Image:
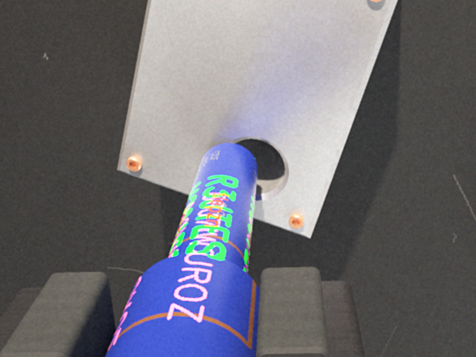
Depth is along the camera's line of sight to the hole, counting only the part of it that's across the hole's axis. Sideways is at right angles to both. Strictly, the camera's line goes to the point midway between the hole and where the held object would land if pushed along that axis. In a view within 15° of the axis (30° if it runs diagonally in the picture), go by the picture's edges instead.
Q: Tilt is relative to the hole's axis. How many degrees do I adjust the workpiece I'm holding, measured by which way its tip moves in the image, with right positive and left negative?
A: 8°
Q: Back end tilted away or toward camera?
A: toward
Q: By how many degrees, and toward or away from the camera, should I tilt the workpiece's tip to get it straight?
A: 8 degrees, toward the camera.
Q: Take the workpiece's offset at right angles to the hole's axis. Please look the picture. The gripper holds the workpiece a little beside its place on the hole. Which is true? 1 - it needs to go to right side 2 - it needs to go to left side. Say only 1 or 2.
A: 1
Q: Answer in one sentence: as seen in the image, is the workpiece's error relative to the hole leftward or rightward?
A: Its error is leftward.
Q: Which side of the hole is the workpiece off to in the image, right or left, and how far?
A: Left, 6 mm
